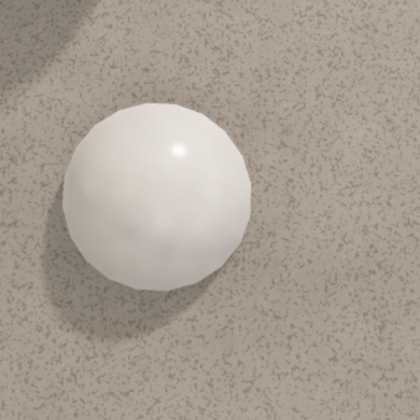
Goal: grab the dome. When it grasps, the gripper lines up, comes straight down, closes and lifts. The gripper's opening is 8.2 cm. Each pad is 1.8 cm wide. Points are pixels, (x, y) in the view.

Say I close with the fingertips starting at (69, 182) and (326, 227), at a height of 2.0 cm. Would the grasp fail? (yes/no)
yes
